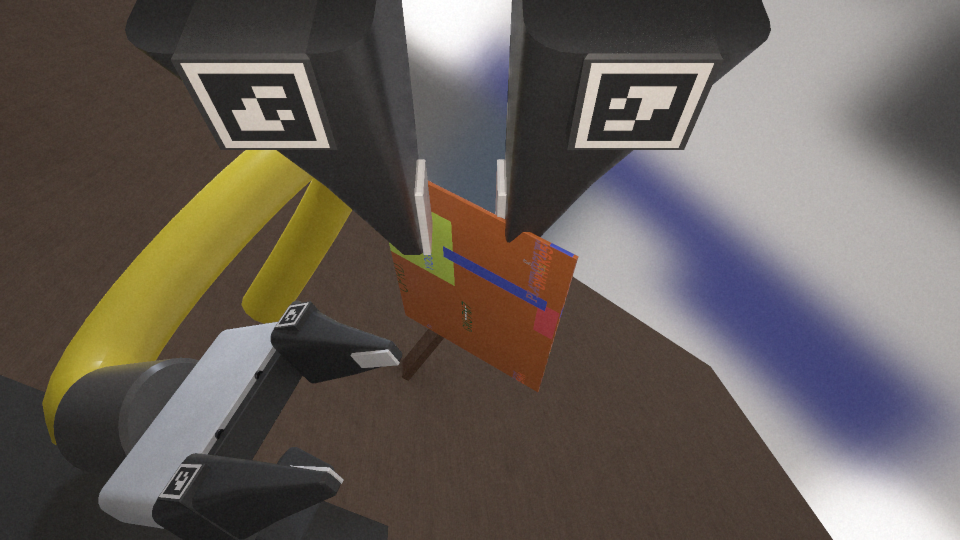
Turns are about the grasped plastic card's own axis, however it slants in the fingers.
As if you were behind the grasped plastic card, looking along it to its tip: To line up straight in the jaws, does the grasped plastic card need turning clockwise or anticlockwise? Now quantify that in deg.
32° anticlockwise
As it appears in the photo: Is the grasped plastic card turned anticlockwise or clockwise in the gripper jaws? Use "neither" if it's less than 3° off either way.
clockwise
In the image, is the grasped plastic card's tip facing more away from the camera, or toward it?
away
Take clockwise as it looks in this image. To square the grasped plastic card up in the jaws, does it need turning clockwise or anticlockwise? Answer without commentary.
anticlockwise
